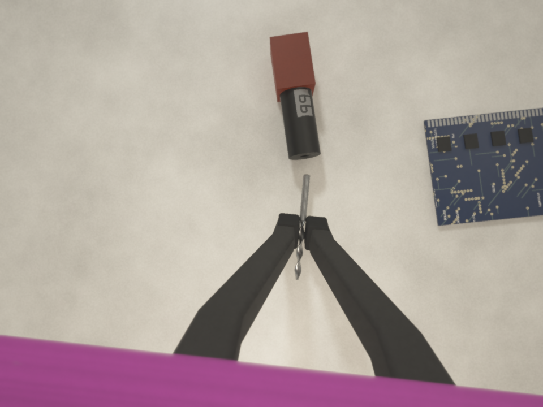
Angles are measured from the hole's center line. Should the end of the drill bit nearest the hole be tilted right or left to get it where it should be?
left
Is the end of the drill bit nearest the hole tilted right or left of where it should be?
right
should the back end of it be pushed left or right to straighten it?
right
